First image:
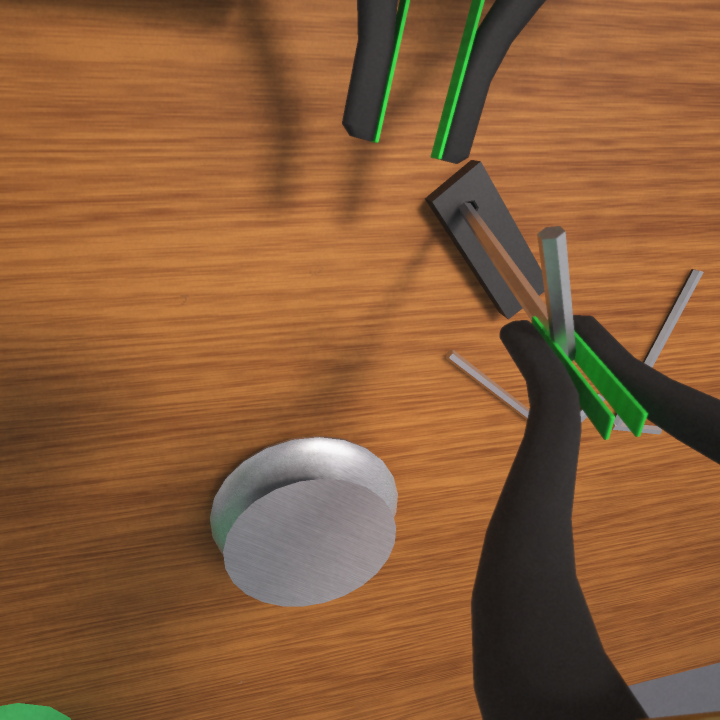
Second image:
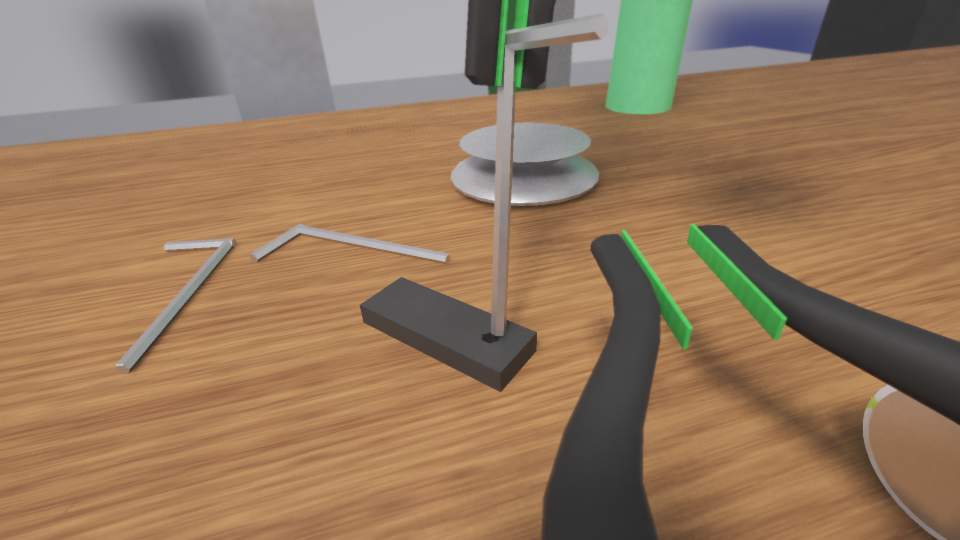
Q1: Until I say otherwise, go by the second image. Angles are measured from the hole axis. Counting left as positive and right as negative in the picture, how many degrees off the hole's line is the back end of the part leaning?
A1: -3.1°
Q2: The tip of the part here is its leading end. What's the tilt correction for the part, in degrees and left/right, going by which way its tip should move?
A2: 3.1° right
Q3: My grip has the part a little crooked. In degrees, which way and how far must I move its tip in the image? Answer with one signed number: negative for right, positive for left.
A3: -3.1°
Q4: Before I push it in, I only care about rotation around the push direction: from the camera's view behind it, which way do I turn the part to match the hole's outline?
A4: Counterclockwise
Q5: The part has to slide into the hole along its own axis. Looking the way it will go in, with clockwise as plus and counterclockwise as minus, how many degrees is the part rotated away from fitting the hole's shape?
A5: +15.6°
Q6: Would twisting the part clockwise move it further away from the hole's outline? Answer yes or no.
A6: Yes
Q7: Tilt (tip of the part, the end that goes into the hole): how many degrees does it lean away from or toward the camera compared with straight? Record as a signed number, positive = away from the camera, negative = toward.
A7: -13.6°
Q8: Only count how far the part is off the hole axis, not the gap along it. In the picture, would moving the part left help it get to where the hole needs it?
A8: Yes
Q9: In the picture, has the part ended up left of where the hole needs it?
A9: No
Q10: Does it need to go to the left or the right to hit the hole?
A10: left
